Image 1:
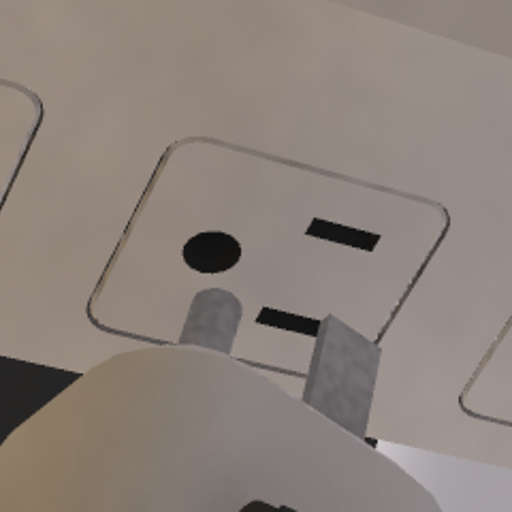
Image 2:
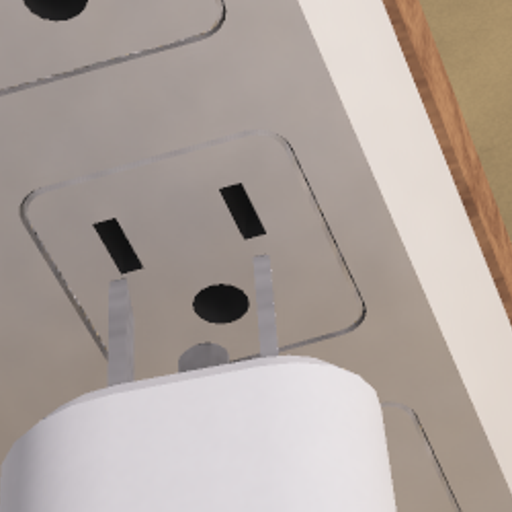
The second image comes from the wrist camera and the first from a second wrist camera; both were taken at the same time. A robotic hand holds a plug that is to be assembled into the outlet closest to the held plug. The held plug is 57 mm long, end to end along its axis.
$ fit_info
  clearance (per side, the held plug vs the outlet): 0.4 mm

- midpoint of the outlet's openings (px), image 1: (268, 267)
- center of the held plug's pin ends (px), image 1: (267, 335)
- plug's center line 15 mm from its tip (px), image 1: (227, 479)
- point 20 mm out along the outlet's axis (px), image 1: (262, 445)
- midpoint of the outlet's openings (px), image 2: (199, 264)
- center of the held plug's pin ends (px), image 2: (198, 318)
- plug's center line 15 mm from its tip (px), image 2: (204, 468)
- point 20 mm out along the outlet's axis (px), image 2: (173, 439)
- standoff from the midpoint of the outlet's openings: 7 mm
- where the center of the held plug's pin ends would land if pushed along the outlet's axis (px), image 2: (206, 259)
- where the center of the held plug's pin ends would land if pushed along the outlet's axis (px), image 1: (269, 274)
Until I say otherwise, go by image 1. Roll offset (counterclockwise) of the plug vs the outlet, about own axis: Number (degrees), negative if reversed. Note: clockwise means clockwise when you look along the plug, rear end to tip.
-16
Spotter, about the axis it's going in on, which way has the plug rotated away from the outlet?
Clockwise
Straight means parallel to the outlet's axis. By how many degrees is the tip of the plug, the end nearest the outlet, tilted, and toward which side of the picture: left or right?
11° to the right
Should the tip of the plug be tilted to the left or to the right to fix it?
The tip should be tilted to the left.
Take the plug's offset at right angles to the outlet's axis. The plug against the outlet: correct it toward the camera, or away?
toward the camera
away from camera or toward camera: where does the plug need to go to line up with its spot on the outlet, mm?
toward camera, 1 mm
